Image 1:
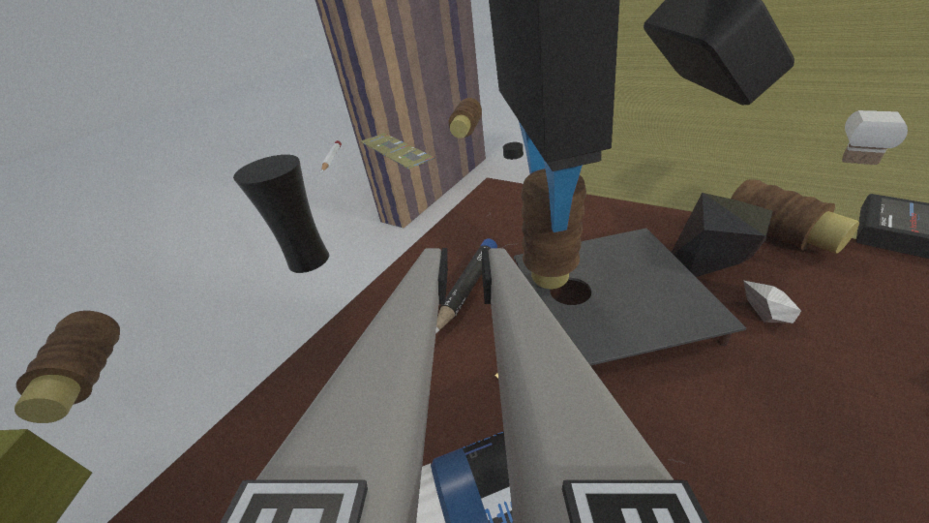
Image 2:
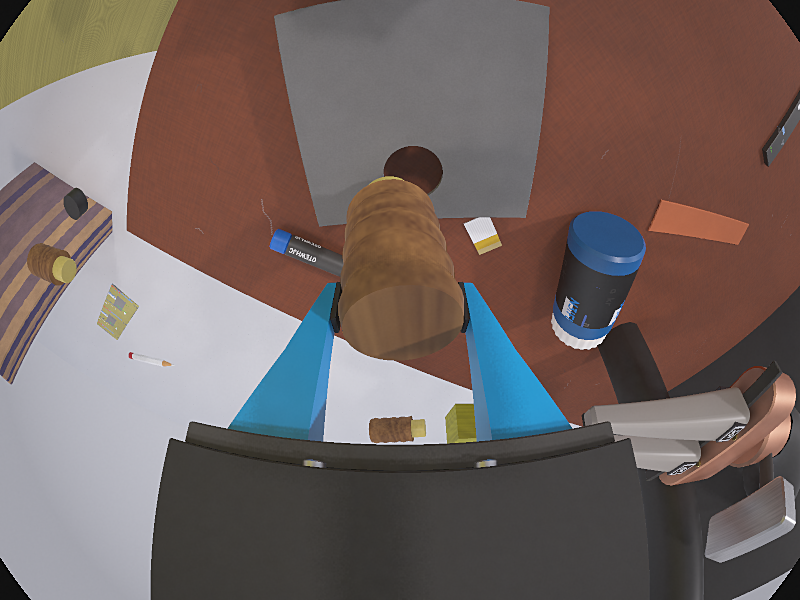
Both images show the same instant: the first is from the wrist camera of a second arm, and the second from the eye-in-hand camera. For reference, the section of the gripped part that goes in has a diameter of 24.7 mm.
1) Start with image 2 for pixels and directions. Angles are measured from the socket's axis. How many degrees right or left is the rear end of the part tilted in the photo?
5° right.
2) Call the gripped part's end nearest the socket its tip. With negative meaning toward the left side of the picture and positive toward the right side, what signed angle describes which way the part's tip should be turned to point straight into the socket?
+5°
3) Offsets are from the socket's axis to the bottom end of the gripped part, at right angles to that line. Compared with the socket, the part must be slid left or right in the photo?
Right
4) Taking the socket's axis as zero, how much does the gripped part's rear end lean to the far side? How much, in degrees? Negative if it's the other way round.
0
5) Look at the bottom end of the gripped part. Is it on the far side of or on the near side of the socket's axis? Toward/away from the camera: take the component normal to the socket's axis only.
far side
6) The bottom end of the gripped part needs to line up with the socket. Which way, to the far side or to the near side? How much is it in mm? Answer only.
near side, 10.7 mm
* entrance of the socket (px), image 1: (570, 290)
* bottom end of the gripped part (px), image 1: (550, 276)
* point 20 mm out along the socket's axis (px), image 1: (571, 267)
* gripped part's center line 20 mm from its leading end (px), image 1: (550, 254)
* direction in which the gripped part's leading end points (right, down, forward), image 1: [0.12, 0.72, 0.69]
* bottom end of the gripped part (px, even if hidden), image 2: (388, 199)
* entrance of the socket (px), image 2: (413, 173)
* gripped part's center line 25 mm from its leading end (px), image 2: (392, 229)
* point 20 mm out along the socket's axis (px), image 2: (415, 192)
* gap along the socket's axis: 5.8 mm
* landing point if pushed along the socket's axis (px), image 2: (388, 194)
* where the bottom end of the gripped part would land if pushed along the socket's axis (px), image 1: (550, 282)
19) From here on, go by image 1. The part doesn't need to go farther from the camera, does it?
No, it doesn't.
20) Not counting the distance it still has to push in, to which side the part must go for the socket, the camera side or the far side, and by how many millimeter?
To the camera side, 7.4 mm.
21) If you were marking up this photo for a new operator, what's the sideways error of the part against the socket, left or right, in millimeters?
Left, 13.8 mm
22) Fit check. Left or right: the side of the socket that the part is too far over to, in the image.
Left
